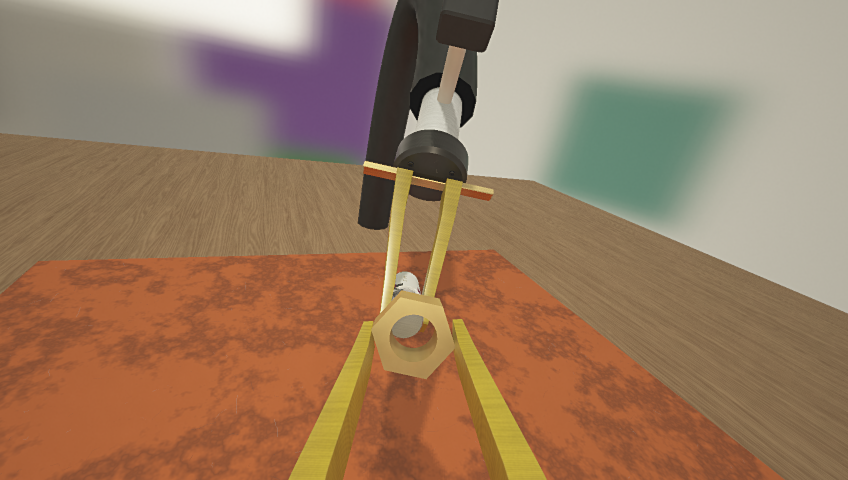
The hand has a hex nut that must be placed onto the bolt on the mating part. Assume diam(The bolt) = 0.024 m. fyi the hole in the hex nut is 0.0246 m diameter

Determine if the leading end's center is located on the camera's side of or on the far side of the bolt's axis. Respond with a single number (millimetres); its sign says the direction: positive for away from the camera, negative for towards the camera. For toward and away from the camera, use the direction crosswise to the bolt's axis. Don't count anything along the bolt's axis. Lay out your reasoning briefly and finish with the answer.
Leading end at (413, 326), bolt at (403, 319)
Gap along the axis ≈ 5.3 mm
Pushed straight on, it lands at (412, 324)
Its miss has a component of 4.7 px away from the camera
Scale that way ≈ 1.68 px/mm
Offset = 4.7 / 1.68 = 2.8 mm
So: 2.8
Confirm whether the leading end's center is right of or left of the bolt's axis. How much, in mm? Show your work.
Leading end at (413, 326), bolt at (403, 319)
Gap along the axis ≈ 5.3 mm
Pushed straight on, it lands at (412, 324)
Its miss has a component of 8.9 px right
Scale that way ≈ 1.7 px/mm
Offset = 8.9 / 1.7 = 5.2 mm
So: Right, 5.2 mm
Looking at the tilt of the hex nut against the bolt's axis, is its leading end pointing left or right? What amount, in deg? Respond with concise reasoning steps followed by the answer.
Leading end at (413, 326)
20 mm back along its center line: (413, 338)
If it were straight, that would be at (414, 338)
The difference has a component of 0.6 px left
At about 1.95 px/mm, that's 0.6 / 1.95 = 0.3 mm
Its rear end leans asin(0.3 / 20) = 1° that way, so its leading end points right
So: Right, 1°
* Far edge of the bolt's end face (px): (404, 338)
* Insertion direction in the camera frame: [-0.02, -0.03, 1.00]
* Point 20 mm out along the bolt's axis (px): (403, 330)
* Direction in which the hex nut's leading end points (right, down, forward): [-0.01, -0.03, 1.00]
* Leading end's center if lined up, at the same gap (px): (403, 322)
